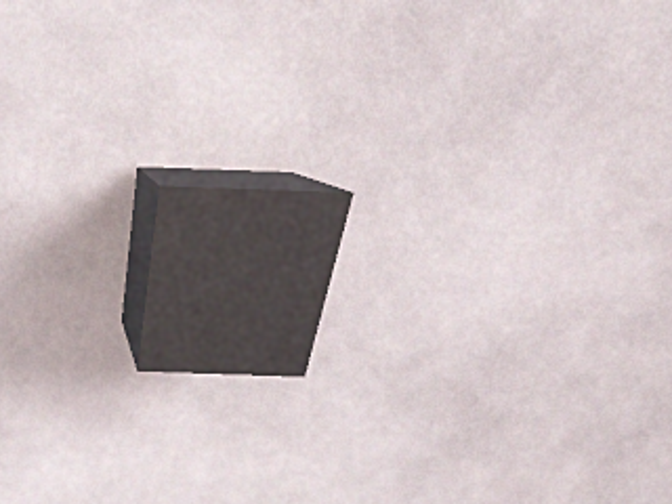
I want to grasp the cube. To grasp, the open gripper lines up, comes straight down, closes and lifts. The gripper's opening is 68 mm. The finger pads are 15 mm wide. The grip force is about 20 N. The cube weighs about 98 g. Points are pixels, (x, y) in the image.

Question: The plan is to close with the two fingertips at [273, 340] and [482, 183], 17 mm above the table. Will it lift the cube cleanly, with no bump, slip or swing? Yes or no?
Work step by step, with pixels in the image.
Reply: Way in: a finger hits the cube at [288, 358].
Answer: No
